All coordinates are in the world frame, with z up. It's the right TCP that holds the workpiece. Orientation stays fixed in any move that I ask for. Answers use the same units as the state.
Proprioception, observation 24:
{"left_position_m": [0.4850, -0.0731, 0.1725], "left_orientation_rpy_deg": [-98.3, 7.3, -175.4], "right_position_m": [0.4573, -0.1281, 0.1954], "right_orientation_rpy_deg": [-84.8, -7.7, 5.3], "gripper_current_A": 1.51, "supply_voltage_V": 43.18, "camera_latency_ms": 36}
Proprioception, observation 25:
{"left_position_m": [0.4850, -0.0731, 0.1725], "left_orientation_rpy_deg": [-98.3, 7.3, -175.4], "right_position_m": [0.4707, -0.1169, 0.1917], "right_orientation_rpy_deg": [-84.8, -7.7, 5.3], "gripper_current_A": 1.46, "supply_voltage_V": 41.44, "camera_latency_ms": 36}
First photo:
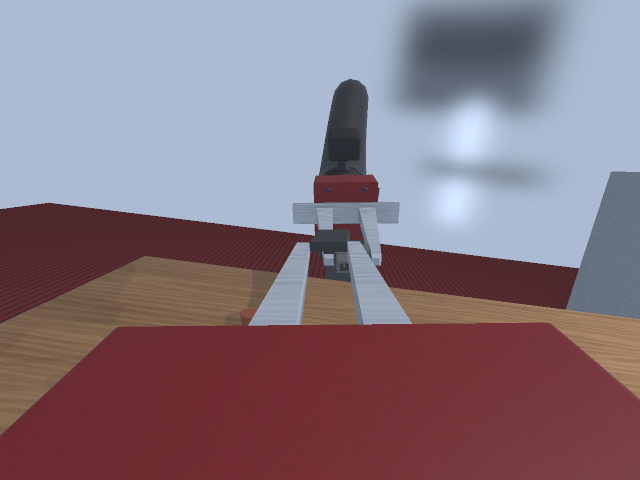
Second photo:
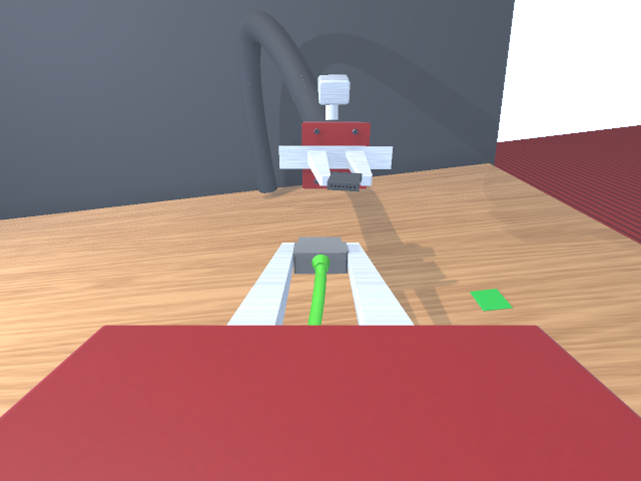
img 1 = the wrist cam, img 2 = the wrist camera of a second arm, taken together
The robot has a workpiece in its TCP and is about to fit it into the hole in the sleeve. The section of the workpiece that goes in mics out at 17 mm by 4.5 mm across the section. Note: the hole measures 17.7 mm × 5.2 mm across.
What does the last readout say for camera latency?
36 ms

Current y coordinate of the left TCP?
-0.0731
